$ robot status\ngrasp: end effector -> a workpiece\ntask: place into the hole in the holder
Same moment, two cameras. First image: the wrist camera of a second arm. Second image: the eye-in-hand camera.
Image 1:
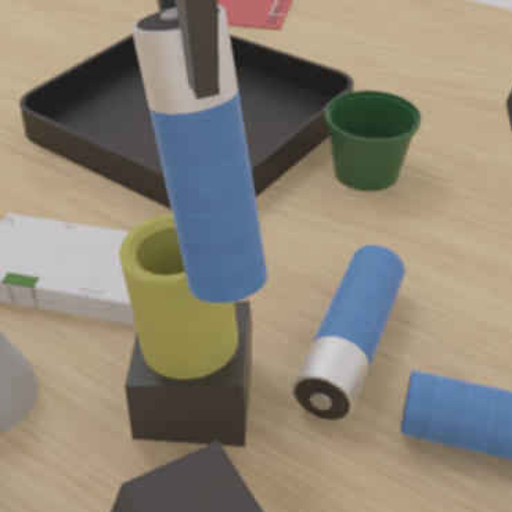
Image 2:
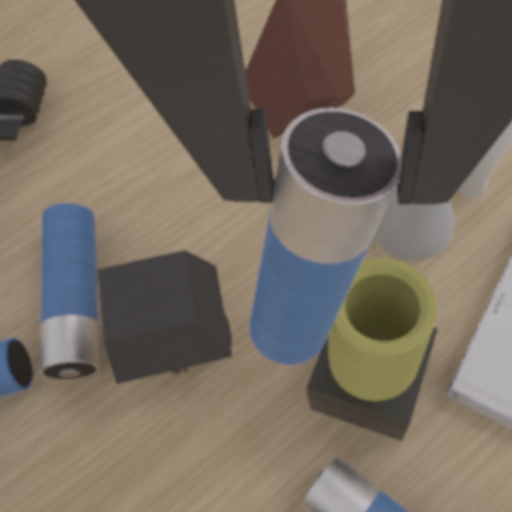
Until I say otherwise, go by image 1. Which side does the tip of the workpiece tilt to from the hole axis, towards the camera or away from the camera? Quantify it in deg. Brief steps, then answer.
If it were straight, the workpiece would be seen about 48° from end-on
It's seen about 58° from end-on
Its back end leans 58 - 48 = 10° away from the camera, so its tip points towards the camera
Answer: Towards, 10°

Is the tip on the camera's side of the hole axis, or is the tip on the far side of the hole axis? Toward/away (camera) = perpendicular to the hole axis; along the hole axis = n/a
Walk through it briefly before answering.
Image 1: tip at (228, 281), hole at (171, 245)
Image 2: tip at (288, 328), hole at (383, 303)
Let g be the gap along the axis, d the offset away from image 1's camera, and s the offset to the right in image 1
s ≈ 13.7 mm
In image 1 it looks -12.0 mm out along the axis: 0.77 g + 0.63 d - 0.02 s = -12.0
In image 2 it looks -24.0 mm across the axis (right is positive): 1.0 d + 0.07 s = -24.0
Solving: g = 5.2 mm, d = -25.0 mm
Answer: Camera's side

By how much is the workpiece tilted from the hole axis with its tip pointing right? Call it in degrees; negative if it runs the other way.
2

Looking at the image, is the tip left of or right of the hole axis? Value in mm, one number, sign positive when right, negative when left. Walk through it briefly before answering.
Tip at (228, 281), hole at (171, 245)
Gap along the axis ≈ 5.3 mm
Pushed straight in, it lands at (230, 296)
Its miss has a component of 49.4 px right
Scale that way ≈ 3.6 px/mm
Offset = 49.4 / 3.6 = 13.7 mm
Answer: 13.7

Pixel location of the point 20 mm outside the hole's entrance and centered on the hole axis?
(161, 189)

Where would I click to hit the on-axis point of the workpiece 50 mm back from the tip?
(194, 101)

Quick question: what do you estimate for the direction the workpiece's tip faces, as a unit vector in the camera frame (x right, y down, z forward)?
[0.17, 0.86, 0.48]

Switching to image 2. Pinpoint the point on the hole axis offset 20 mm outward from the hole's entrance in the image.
(389, 268)

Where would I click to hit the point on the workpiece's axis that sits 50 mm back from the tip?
(321, 221)

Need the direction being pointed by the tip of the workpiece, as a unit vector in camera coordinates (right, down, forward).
[-0.19, 0.49, 0.85]

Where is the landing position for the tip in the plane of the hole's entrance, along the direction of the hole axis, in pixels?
(289, 336)

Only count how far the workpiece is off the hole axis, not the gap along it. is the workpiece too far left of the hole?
yes
